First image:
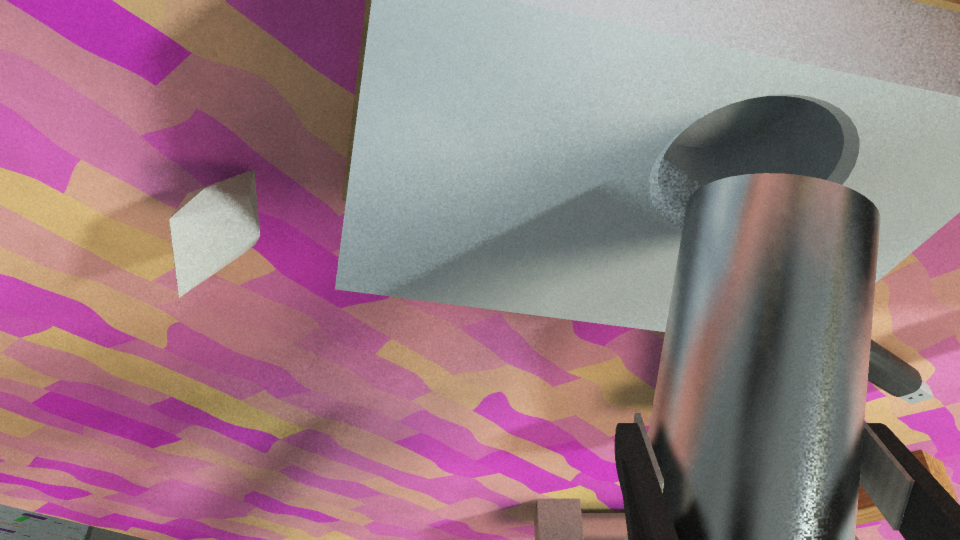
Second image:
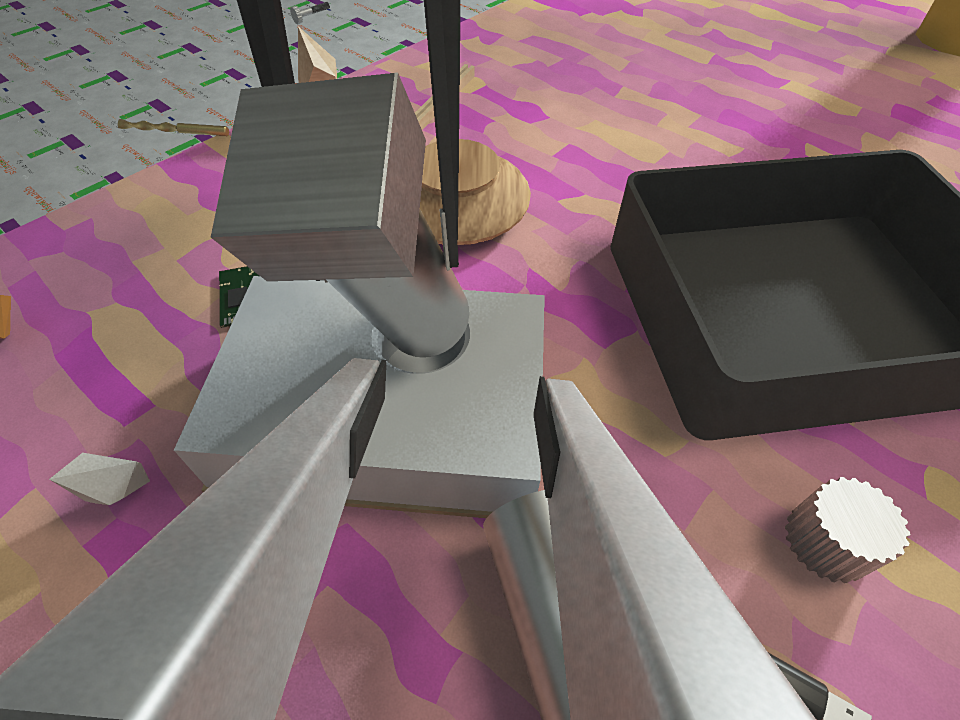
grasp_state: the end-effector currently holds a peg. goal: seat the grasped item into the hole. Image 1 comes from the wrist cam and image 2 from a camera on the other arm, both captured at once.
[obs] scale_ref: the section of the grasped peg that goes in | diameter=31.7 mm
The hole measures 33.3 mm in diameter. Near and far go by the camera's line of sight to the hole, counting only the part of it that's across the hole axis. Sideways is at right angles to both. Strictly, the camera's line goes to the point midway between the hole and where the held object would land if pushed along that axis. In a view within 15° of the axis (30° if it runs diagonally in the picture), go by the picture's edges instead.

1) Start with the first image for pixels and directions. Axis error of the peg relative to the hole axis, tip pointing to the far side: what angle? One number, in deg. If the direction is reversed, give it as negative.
-10
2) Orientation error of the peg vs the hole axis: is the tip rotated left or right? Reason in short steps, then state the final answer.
Tip at [778, 216]
50 mm back along its center line: [742, 503]
If it were straight, that would be at [869, 495]
The difference has a component of 129.0 px left
At about 7.26 px/mm, that's 129.0 / 7.26 = 17.8 mm
Its rear end leans asin(17.8 / 50) = 21° that way, so its tip points right
=> right
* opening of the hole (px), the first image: [750, 173]
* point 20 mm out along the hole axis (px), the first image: [777, 259]
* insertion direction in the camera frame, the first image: [0.00, -0.81, 0.59]
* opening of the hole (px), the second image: [420, 333]
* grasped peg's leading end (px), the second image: [426, 315]
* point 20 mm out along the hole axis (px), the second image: [416, 296]
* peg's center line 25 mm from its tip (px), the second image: [405, 287]
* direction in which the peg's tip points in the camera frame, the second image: [0.19, 0.28, 0.94]
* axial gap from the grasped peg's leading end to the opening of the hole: 10.2 mm
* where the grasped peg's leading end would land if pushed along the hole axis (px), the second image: [428, 333]
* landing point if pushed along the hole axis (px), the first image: [764, 174]
